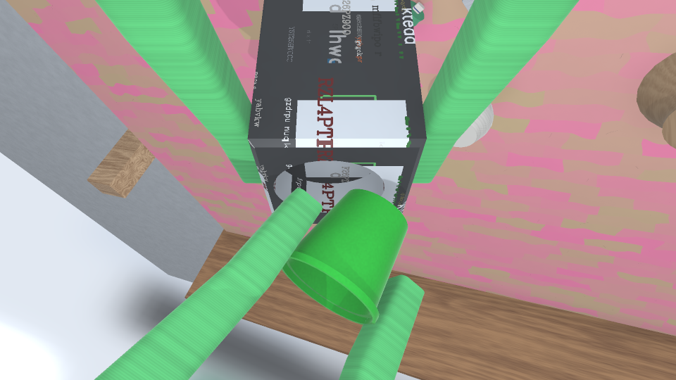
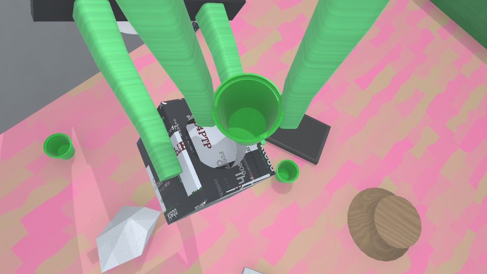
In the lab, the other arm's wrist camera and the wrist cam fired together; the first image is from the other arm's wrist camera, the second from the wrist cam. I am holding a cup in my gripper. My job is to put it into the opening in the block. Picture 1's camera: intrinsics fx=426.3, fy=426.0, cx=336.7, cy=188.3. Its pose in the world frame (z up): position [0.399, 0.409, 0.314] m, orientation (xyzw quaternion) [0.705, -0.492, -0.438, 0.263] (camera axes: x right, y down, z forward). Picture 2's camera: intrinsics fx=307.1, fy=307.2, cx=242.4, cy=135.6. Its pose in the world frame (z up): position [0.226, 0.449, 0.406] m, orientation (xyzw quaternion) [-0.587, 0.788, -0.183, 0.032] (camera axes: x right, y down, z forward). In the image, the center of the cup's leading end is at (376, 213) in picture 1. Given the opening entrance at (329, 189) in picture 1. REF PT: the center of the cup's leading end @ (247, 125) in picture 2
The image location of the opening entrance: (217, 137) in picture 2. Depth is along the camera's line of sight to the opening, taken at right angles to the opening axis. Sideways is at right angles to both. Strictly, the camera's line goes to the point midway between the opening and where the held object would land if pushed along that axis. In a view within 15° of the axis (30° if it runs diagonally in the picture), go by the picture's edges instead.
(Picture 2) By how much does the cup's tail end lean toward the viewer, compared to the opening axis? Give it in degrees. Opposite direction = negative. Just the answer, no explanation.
+29
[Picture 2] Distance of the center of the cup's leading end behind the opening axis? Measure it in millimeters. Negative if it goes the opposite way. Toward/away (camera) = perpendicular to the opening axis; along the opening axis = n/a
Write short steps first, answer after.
Picture 2: leading end at (247, 125), opening at (217, 137)
Picture 1: leading end at (376, 213), opening at (329, 189)
Let g be the gap along the axis, d the offset away from picture 2's camera, and s the offset downward in picture 2
s ≈ 5.9 mm
In picture 2 it looks 16.1 mm out along the axis: 0.58 g + 0.82 d - 0.02 s = 16.1
In picture 1 it looks 7.5 mm out along the axis: 0.88 g - 0.17 d + 0.43 s = 7.5
Solving: g = 8.3 mm, d = 13.9 mm
Final answer: +13.9
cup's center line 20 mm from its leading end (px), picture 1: (344, 262)
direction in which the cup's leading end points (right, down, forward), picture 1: [0.53, -0.73, 0.44]
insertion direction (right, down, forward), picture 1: [0.00, -0.88, 0.47]
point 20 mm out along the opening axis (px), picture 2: (235, 121)
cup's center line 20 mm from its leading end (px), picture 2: (247, 114)
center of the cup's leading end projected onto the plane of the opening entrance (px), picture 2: (240, 131)
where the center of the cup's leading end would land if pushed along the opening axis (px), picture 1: (375, 190)
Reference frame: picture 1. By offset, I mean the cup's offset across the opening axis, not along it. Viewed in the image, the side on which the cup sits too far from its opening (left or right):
Right
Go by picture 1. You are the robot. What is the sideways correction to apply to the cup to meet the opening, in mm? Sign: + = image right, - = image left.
-15.2 mm
